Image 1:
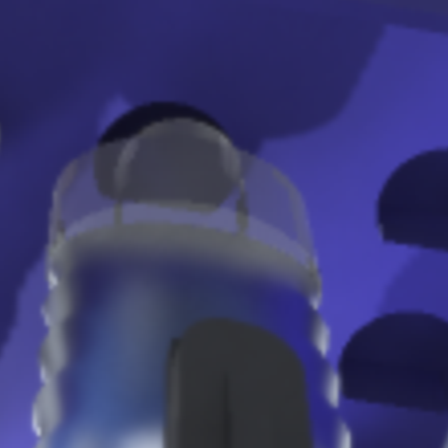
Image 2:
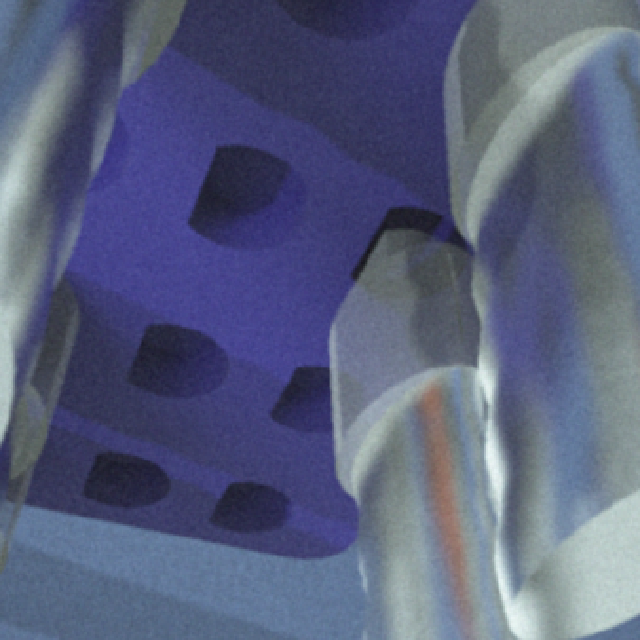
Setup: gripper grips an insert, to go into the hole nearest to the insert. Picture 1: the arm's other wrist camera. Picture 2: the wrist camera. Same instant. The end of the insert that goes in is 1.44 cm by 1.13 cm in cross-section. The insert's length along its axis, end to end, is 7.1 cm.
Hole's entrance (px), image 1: [164, 167]
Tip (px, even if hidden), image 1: [179, 175]
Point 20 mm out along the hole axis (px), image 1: [163, 254]
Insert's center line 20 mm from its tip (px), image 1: [183, 249]
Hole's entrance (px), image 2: [405, 255]
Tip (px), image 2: [396, 267]
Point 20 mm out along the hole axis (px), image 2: [407, 372]
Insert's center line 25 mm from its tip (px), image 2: [416, 424]
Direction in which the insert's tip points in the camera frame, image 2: [-0.12, -0.77, 0.63]
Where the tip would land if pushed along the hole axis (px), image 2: [396, 263]
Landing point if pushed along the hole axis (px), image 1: [179, 172]
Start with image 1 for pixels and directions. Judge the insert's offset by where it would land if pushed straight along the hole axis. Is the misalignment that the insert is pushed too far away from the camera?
Yes
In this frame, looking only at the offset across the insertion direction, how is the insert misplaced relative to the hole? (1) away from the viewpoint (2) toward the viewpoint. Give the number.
1
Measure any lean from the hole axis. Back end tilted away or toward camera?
toward
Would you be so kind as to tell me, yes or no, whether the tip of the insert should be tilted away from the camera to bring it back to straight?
No
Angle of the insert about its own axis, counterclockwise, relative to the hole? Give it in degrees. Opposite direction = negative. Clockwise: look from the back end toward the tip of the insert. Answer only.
1
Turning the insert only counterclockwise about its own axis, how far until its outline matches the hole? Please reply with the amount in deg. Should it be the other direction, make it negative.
-1
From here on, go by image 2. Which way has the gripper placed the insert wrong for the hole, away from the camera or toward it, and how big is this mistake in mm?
Away from the camera, 1 mm.
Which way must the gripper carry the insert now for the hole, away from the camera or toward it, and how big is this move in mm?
Toward the camera, 1 mm.
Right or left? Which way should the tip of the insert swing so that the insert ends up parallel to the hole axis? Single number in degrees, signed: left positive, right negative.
-5
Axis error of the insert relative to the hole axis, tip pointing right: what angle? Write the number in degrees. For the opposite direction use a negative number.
-5
